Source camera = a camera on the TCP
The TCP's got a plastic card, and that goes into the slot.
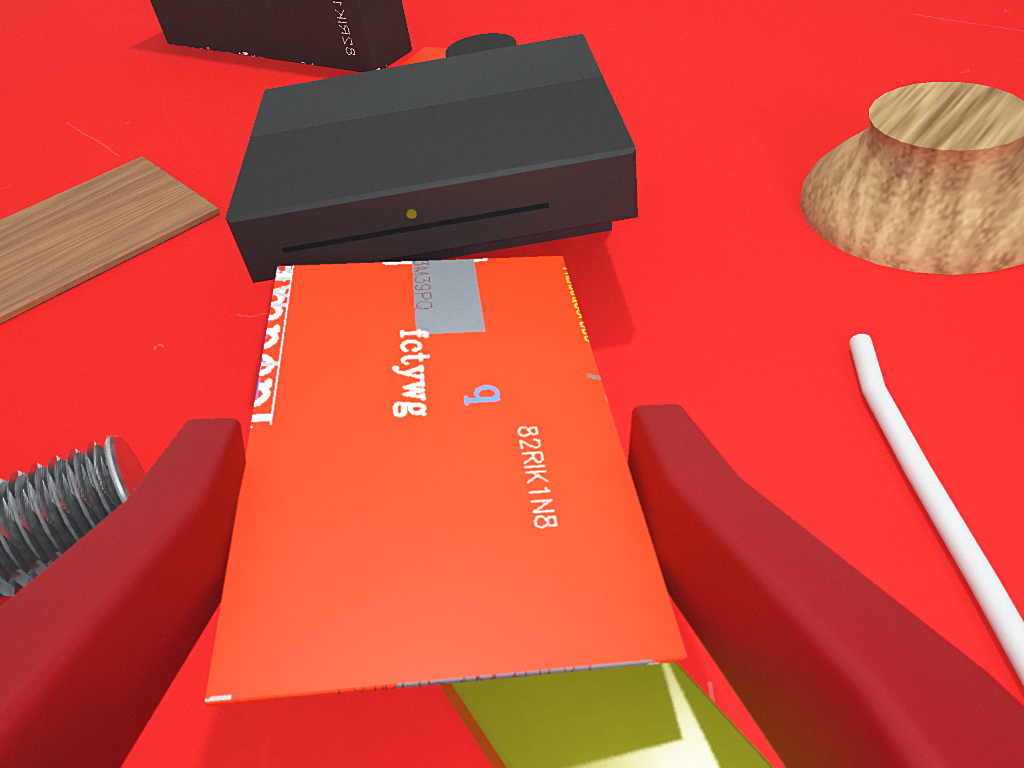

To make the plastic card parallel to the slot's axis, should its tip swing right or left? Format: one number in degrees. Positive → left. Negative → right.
-1

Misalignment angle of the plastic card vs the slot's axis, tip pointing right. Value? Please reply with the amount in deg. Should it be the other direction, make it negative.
-1

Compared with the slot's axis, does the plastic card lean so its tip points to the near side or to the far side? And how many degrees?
far side, 1°

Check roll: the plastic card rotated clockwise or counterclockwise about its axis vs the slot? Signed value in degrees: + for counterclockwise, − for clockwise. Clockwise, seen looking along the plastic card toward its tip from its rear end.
-10

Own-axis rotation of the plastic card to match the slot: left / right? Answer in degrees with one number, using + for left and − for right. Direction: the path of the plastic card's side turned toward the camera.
10

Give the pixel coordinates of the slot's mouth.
[415, 227]

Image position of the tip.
[422, 262]

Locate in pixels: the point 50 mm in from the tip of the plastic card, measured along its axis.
[436, 450]

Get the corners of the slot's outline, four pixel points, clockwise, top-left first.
[287, 247], [542, 203], [543, 208], [289, 252]

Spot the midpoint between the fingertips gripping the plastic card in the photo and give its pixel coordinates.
[441, 461]

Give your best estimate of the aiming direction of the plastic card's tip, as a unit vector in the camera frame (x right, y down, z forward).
[-0.12, -0.65, 0.75]

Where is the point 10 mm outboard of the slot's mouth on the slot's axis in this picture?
[415, 255]

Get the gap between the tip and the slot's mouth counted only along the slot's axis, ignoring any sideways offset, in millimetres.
12 mm

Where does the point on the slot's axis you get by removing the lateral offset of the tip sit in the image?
[416, 260]

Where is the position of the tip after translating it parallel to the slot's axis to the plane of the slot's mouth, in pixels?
[421, 229]
